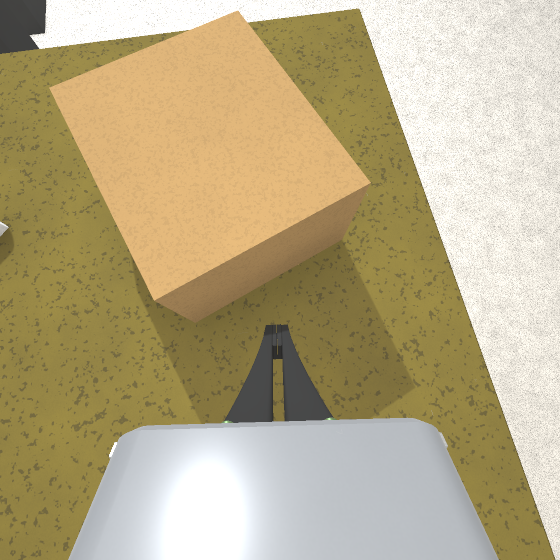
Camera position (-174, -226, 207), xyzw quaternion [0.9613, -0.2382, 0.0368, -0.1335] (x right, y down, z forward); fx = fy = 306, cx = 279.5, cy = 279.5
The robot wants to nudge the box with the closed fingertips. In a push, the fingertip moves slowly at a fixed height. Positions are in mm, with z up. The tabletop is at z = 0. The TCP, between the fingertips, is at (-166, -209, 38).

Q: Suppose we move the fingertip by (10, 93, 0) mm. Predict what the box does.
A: It slides along with almost no turn.

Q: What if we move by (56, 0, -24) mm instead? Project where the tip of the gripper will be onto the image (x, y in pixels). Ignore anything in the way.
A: (353, 294)

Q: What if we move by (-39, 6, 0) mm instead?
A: (206, 355)
